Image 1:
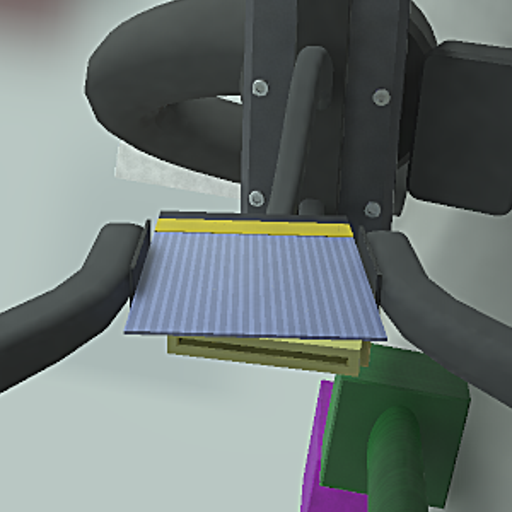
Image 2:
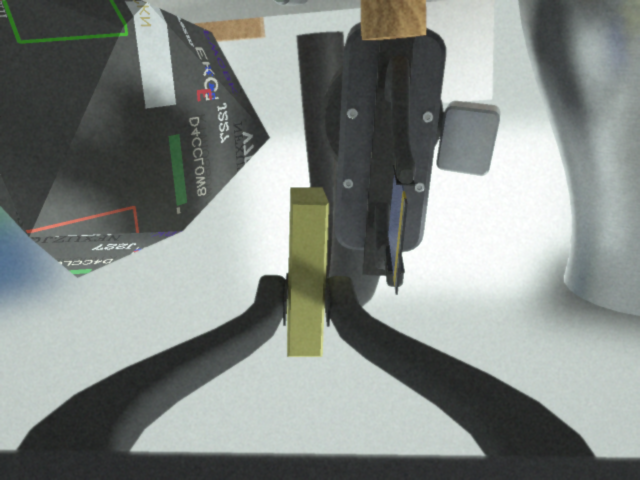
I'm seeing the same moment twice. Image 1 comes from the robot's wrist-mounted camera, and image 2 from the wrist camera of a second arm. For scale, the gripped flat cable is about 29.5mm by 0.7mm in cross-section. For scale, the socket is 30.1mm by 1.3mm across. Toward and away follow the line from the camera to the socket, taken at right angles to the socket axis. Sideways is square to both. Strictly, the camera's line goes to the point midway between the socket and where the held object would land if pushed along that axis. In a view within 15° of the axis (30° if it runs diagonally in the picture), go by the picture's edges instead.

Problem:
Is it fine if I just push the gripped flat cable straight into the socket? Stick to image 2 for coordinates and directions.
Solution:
No. Tilt the gripped flat cable's back end 11° left and 6° farther from the camera, pivoting on its tip. Move the gripped flat cable 25.1 mm left and 13.7 mm closer to the camera. Then guide it straight in.
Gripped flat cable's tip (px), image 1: [253, 215]
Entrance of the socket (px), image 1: [261, 351]
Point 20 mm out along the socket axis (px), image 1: [239, 421]
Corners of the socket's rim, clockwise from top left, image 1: [178, 338], [347, 358], [347, 365], [178, 345]
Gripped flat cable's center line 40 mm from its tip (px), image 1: [255, 319]
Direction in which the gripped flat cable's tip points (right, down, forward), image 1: [-0.02, -0.24, 0.97]
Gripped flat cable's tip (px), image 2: [401, 250]
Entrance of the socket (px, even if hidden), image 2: [303, 250]
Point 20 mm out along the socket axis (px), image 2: [301, 233]
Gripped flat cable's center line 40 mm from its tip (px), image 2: [393, 201]
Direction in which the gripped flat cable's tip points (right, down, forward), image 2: [-0.07, 0.40, -0.91]
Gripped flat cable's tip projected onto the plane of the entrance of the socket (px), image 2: [405, 256]
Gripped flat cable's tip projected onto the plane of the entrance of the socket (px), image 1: [259, 201]

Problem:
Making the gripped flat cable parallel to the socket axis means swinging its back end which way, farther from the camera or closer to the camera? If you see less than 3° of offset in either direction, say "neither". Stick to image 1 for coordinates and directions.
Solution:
Farther

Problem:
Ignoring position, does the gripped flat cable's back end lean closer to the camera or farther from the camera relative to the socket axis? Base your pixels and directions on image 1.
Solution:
Closer
